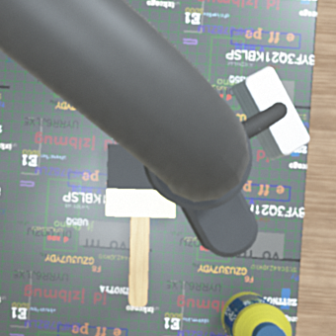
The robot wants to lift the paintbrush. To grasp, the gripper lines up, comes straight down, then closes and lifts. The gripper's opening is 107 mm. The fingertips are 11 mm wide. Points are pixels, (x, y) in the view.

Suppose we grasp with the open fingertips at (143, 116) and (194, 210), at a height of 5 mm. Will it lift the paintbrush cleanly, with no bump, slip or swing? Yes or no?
No
